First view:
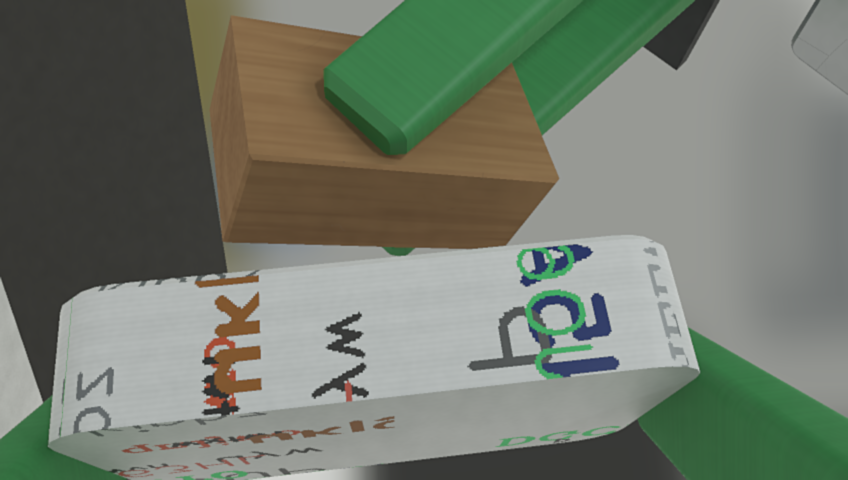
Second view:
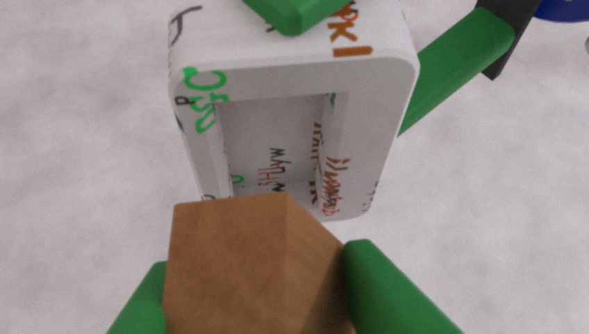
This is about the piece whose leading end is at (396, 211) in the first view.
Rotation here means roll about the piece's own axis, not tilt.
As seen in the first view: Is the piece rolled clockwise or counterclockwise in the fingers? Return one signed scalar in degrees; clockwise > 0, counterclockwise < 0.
23
